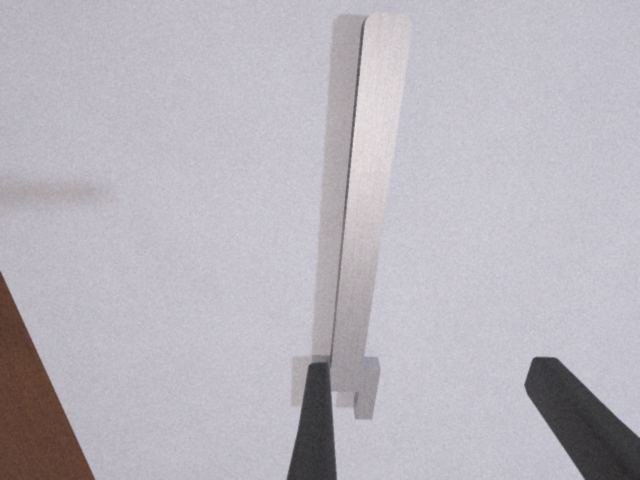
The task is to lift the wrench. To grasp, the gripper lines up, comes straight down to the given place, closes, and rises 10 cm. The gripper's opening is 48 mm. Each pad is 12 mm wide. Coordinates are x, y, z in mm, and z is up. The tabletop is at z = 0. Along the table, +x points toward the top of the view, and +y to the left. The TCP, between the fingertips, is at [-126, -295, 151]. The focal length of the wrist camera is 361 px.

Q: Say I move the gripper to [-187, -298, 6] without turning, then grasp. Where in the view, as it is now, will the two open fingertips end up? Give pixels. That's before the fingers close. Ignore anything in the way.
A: [322, 278] and [393, 277]

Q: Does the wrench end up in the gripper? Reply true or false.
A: true

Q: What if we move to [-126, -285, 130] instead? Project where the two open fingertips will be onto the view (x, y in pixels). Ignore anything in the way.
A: [292, 322] and [455, 318]
